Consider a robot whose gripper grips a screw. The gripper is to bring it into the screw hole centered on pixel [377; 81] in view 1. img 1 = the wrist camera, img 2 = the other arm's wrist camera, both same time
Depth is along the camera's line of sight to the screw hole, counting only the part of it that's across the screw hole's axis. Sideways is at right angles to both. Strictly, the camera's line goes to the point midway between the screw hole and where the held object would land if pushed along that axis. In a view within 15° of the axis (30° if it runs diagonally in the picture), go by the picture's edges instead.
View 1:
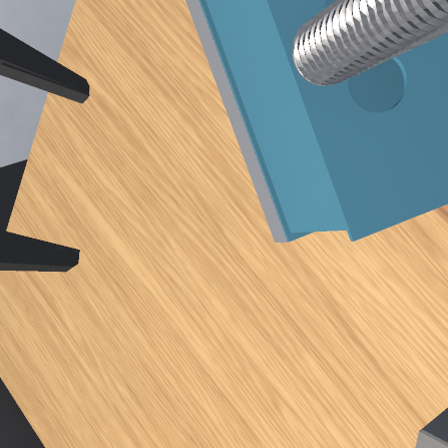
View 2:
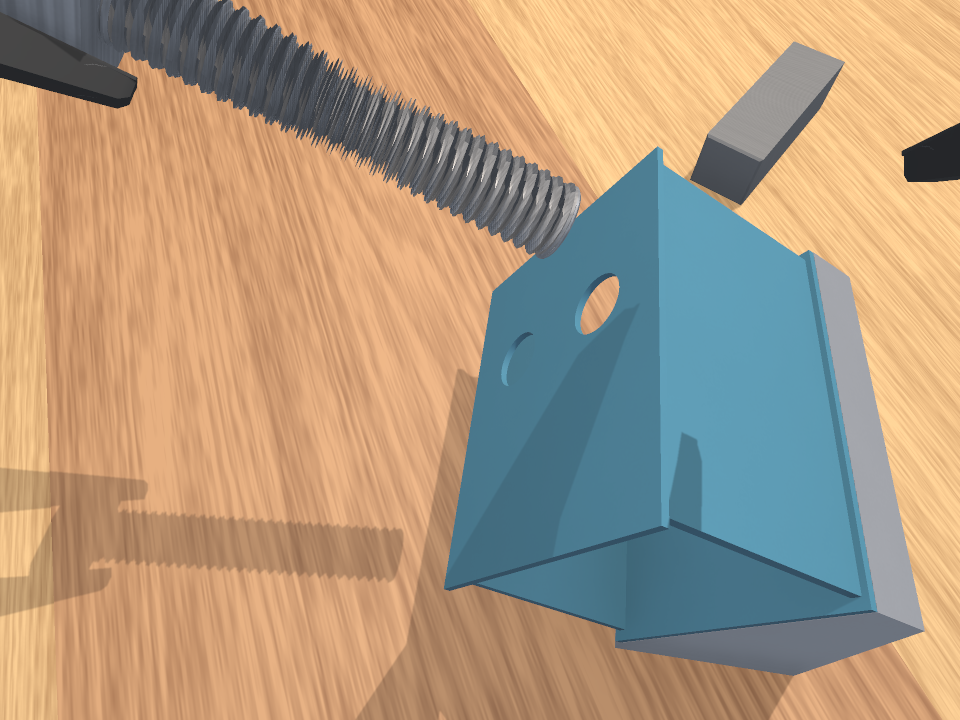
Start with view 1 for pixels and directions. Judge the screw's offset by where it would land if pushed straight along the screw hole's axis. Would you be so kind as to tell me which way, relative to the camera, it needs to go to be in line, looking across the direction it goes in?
Away from the camera
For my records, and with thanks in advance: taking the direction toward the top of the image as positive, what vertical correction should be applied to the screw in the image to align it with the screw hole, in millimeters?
-16.6 mm
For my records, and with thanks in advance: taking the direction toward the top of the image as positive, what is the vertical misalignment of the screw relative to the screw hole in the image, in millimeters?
+16.6 mm
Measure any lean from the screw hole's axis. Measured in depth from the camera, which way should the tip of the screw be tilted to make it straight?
Away from the camera
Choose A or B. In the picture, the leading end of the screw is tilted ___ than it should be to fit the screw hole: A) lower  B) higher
B
